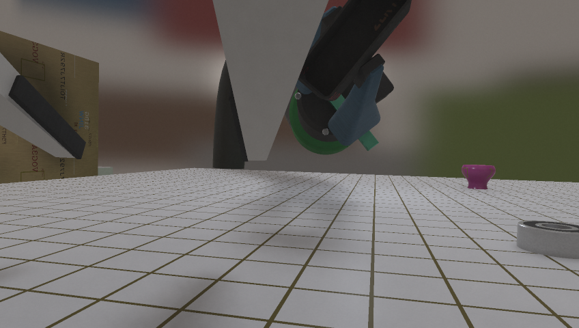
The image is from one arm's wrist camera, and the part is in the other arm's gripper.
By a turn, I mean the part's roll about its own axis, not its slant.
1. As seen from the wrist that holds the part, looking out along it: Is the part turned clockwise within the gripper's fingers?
Yes

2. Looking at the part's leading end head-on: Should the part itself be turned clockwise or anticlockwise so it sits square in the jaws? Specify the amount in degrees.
Clockwise, 12°

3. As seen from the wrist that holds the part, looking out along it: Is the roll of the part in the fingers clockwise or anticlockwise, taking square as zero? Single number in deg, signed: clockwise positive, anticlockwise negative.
+12

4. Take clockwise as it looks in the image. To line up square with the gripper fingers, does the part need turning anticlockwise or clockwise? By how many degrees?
Clockwise, 12°
